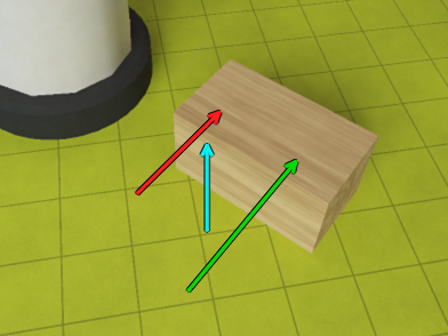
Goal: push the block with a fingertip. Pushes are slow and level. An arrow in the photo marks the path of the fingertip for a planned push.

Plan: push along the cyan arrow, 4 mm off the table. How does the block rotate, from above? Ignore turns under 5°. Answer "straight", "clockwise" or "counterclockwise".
clockwise
